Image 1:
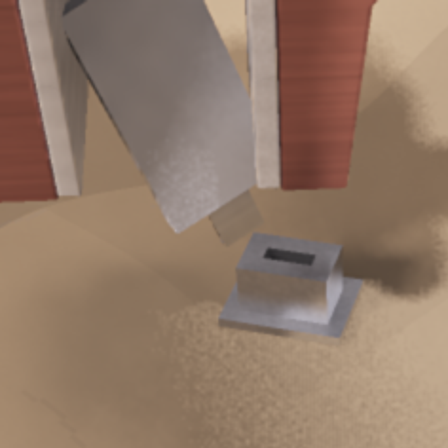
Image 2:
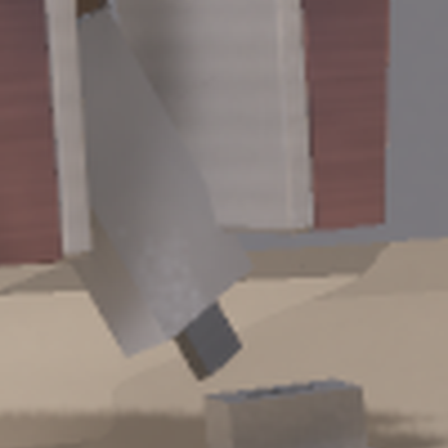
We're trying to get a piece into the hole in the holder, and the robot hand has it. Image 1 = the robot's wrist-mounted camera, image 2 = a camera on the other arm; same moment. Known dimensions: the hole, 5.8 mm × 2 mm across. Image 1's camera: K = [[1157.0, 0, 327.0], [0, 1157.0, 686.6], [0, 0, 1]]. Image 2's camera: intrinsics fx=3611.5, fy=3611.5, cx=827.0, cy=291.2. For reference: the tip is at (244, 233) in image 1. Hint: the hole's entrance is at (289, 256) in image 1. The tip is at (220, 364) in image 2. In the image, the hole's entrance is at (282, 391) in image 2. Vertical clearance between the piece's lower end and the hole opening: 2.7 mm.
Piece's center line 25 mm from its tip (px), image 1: (127, 6)
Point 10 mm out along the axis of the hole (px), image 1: (285, 174)
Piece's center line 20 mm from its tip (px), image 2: (90, 136)
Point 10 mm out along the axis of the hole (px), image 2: (271, 262)
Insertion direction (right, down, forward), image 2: [0.07, 0.99, 0.11]
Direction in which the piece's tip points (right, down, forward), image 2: [0.45, 0.86, 0.25]
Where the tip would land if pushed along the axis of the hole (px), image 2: (224, 399)
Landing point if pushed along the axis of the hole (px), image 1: (245, 254)
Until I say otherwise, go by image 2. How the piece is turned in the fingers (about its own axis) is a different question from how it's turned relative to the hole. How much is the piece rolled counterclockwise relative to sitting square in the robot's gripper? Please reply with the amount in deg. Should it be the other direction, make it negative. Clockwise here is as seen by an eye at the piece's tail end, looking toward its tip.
17
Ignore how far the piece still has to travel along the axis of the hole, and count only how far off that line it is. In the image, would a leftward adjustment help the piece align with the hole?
No
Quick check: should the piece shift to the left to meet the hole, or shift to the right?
It should shift to the right.
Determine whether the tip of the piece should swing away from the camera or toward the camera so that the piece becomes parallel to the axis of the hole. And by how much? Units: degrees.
Toward, 5 deg
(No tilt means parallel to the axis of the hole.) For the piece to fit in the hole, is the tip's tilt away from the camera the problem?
Yes
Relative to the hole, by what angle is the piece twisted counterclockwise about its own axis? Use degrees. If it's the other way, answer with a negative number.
39
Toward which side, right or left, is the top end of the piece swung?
left
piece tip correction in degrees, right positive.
-24
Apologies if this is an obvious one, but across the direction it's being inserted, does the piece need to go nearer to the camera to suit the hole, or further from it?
further
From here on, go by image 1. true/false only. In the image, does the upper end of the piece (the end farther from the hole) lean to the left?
true
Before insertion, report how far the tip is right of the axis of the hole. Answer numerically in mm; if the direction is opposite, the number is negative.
-4.9
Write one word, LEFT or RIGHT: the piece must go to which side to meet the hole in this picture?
RIGHT
